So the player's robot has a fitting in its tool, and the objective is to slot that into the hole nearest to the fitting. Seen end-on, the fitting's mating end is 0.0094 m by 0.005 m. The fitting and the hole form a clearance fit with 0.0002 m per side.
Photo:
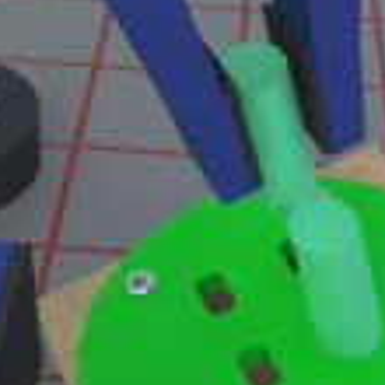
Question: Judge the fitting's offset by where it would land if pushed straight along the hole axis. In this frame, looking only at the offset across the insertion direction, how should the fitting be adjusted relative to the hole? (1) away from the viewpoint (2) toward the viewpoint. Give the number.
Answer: 1
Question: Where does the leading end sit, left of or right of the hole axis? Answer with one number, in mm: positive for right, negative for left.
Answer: 0.6
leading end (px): x=291, y=214
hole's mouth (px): x=299, y=254
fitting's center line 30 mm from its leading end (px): x=253, y=68
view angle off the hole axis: 45.0°
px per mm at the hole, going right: 5.8
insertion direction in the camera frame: [0.21, 0.72, 0.66]
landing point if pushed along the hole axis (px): x=304, y=261
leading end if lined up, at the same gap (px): x=286, y=208
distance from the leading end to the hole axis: 1.9 mm
